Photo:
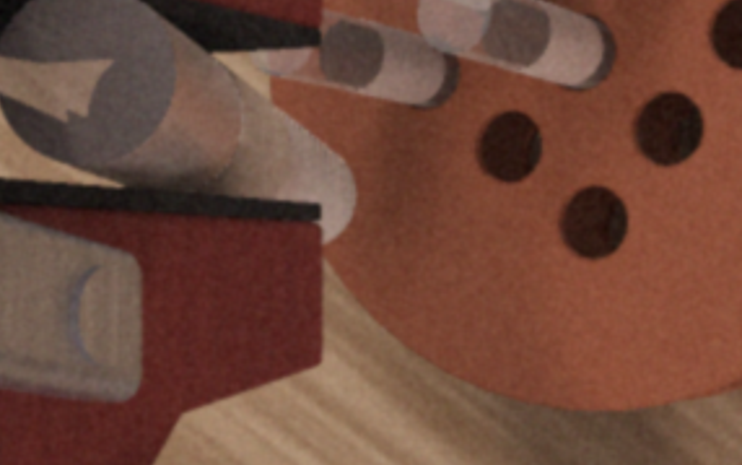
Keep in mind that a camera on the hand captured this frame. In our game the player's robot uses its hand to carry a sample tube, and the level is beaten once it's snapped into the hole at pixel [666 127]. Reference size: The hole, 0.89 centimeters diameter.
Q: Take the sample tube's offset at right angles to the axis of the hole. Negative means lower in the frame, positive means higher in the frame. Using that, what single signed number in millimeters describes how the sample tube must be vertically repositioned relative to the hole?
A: +11.9 mm

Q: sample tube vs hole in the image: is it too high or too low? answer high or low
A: low

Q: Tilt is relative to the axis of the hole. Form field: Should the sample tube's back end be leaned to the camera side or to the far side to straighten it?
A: The back end should be leaned 19° to the far side.

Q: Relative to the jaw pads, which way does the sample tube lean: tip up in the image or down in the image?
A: Down

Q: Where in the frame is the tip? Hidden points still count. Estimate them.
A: (304,196)

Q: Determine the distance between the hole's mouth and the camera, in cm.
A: 23.6 cm

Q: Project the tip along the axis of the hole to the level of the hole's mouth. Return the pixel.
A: (653,228)
